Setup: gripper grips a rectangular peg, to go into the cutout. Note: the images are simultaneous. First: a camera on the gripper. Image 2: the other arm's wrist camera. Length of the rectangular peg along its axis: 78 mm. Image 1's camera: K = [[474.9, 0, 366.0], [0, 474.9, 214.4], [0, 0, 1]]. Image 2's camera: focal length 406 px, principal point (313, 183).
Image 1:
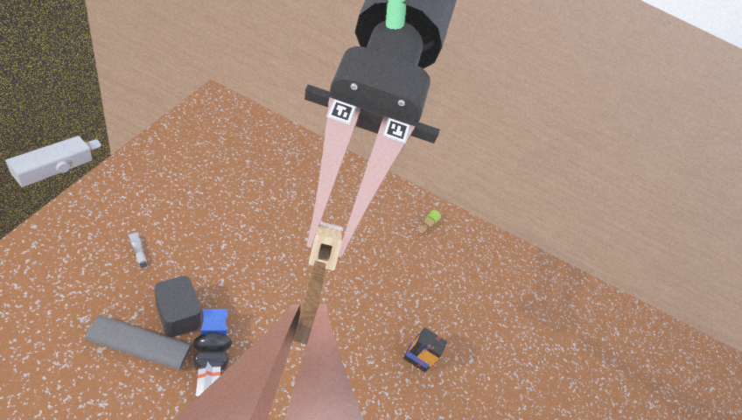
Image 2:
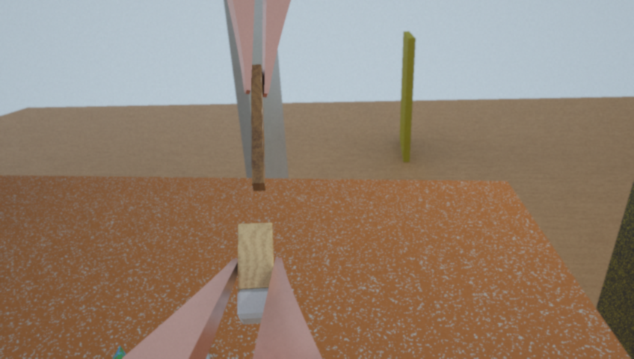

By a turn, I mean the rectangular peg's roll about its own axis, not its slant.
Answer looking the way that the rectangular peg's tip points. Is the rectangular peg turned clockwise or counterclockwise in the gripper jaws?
clockwise
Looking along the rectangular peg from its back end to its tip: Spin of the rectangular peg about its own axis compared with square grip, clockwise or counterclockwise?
clockwise
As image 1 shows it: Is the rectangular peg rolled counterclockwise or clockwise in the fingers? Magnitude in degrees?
clockwise, 18°
